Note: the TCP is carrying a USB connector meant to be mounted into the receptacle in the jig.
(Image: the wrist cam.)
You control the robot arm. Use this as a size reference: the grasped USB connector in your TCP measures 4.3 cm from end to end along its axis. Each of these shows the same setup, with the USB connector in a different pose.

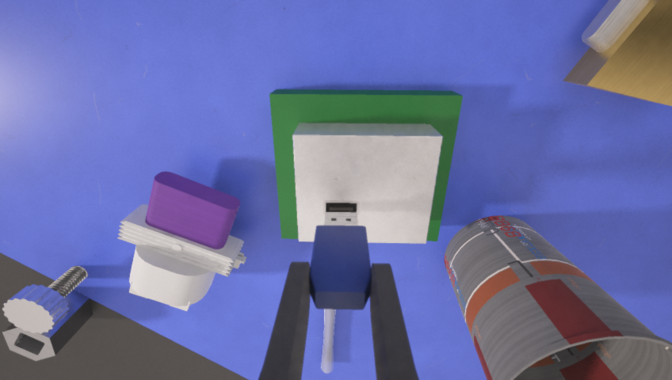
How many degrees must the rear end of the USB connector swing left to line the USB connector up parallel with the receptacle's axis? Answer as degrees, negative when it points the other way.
0
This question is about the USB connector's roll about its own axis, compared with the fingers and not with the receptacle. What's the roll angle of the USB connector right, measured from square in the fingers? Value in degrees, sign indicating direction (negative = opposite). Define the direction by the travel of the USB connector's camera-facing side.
0
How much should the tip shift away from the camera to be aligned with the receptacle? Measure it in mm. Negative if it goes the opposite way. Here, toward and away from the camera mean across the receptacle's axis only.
0
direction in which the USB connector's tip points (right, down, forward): [0.02, -0.43, 0.90]

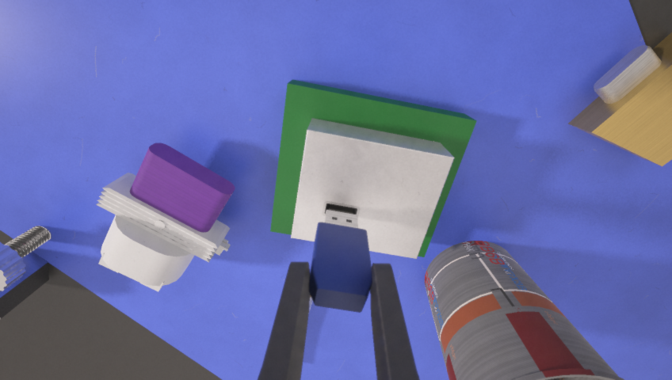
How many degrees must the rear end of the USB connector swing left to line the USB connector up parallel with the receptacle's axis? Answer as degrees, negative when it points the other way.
0
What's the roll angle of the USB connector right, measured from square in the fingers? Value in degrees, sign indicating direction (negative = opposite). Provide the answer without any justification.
10
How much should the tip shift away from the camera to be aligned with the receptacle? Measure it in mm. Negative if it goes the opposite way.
0
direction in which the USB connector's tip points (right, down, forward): [0.02, -0.43, 0.90]

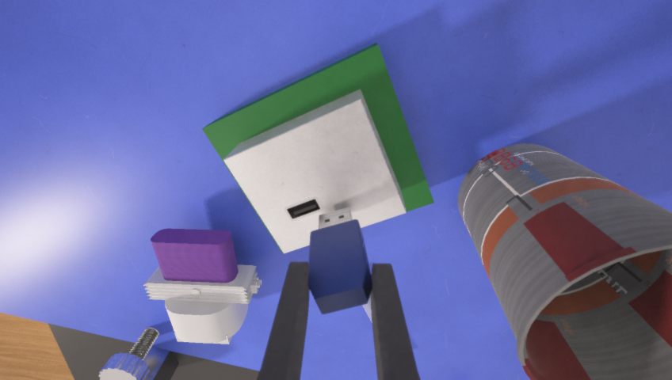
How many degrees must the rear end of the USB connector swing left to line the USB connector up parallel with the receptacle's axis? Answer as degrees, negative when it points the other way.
5
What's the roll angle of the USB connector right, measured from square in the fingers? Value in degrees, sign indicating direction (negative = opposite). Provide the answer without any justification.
-17
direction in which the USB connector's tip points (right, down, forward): [-0.04, -0.45, 0.89]

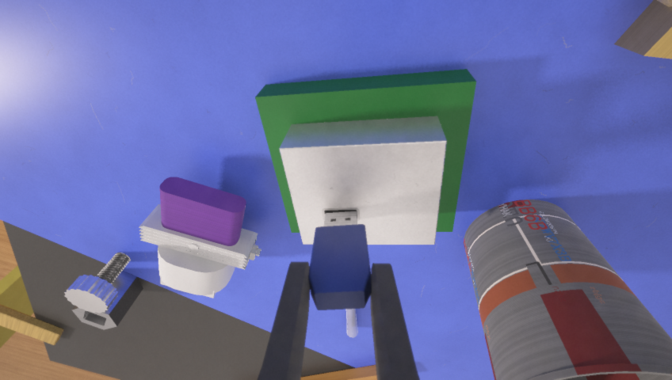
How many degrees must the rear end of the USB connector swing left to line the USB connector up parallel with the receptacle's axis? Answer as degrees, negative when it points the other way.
3
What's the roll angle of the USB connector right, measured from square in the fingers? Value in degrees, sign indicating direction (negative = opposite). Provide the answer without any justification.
-5
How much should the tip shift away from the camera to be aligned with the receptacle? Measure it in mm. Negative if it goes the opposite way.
0
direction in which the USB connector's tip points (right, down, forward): [0.02, -0.43, 0.90]

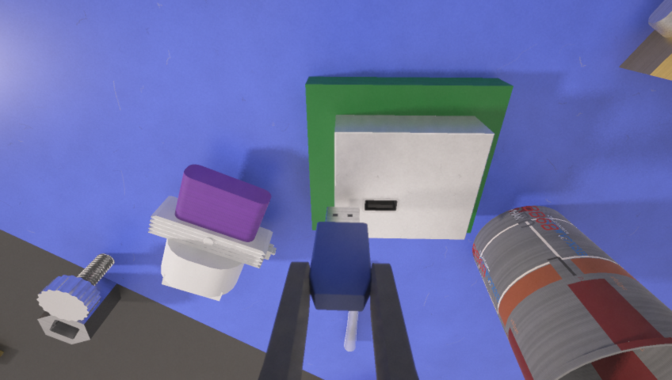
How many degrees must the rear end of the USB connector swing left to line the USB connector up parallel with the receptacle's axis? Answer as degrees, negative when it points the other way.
-1
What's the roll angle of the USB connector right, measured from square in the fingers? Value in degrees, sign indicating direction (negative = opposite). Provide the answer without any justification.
0
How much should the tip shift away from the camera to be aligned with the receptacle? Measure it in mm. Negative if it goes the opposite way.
2
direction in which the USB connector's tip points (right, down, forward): [0.04, -0.49, 0.87]

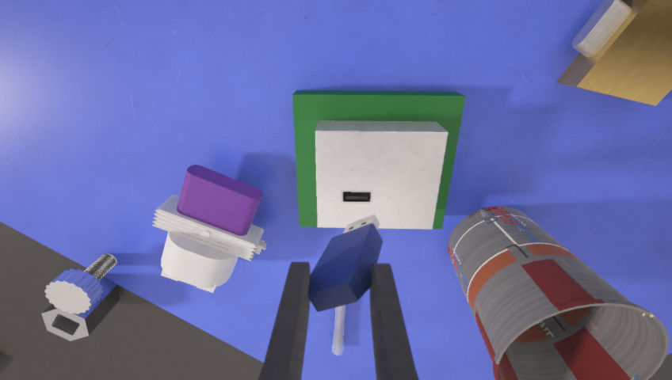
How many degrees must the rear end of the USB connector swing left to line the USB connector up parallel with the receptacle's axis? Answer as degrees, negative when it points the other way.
-14
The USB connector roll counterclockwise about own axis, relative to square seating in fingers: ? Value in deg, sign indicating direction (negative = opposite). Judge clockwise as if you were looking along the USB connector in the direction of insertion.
30
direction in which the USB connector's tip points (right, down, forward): [0.27, -0.35, 0.90]

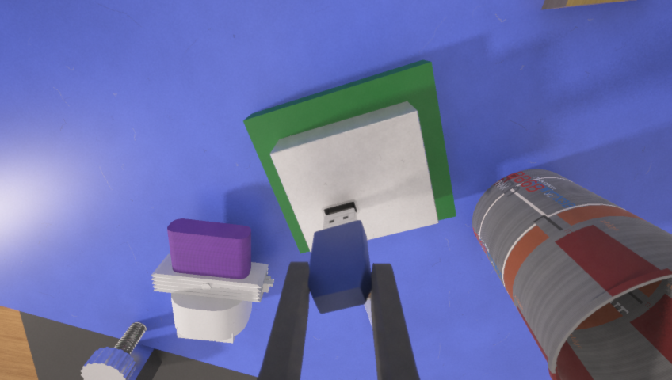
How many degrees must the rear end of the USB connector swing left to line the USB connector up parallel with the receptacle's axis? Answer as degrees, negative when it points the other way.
0
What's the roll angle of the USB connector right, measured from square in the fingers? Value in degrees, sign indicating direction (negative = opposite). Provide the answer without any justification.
-19
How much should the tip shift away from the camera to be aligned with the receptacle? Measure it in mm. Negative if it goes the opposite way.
0
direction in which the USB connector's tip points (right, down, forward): [0.02, -0.43, 0.90]
